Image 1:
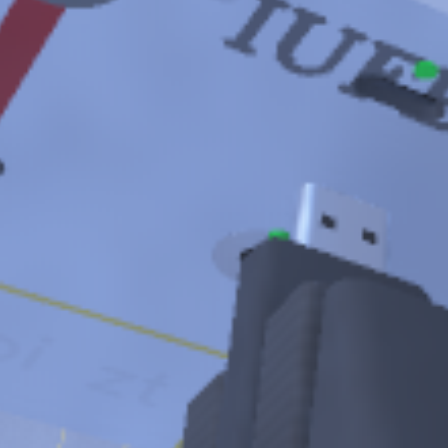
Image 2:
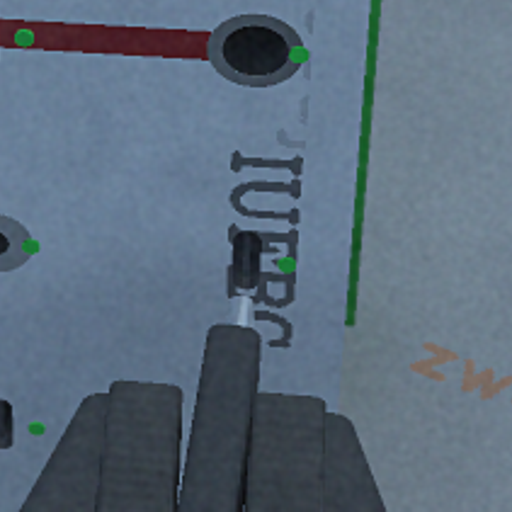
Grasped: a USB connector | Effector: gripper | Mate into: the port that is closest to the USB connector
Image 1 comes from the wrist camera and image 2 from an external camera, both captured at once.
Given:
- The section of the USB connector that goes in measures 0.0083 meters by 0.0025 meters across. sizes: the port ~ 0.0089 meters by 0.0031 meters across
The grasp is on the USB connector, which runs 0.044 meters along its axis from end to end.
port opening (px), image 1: (400, 97)
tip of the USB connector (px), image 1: (344, 202)
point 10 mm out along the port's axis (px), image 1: (397, 188)
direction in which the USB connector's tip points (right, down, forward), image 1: [0.02, -0.83, 0.56]
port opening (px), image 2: (246, 260)
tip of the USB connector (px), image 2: (241, 322)
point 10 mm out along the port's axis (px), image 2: (241, 329)
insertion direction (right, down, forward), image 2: [0.14, -0.62, 0.77]
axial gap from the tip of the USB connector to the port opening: 13 mm
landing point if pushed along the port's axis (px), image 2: (247, 229)
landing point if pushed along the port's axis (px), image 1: (352, 78)

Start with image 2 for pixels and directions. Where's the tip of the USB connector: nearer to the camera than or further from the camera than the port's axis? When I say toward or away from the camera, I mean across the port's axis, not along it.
nearer

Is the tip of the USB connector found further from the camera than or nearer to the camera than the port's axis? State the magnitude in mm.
5 mm nearer

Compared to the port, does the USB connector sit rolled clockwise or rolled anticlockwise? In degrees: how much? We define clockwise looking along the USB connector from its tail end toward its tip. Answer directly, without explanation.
0 degrees

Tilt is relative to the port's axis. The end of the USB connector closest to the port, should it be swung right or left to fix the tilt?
It should be swung left.

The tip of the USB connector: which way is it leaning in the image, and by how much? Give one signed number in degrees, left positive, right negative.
-4°

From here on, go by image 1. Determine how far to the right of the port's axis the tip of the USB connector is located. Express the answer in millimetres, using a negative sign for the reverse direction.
-4

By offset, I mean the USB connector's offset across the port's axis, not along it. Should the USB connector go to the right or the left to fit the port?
It should go to the right.
